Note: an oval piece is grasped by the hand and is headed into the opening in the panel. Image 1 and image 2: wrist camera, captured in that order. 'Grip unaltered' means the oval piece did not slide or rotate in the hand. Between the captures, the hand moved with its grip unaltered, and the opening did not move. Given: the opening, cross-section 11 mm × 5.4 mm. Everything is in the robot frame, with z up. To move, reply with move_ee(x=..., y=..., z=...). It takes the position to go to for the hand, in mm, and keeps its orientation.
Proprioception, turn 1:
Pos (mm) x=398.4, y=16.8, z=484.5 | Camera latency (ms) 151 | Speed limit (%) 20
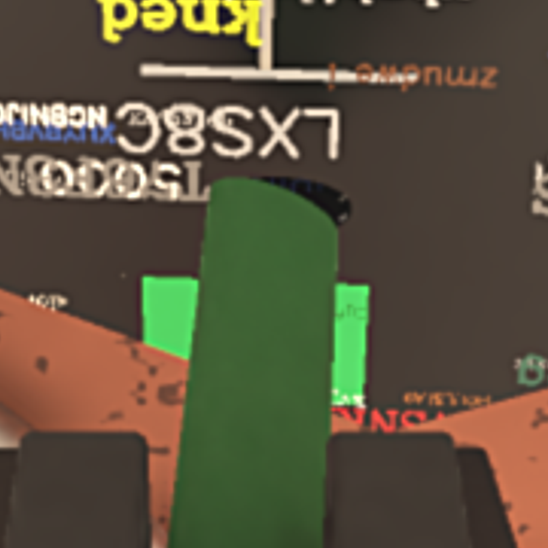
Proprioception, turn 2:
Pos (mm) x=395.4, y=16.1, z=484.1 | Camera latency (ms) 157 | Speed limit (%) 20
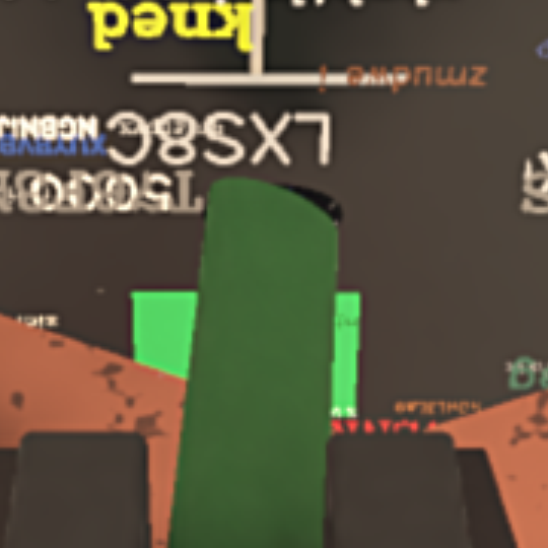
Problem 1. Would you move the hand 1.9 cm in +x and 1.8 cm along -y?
move_ee(x=414.4, y=-1.9, z=484.1)
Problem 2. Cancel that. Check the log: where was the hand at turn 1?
x=398.4, y=16.8, z=484.5
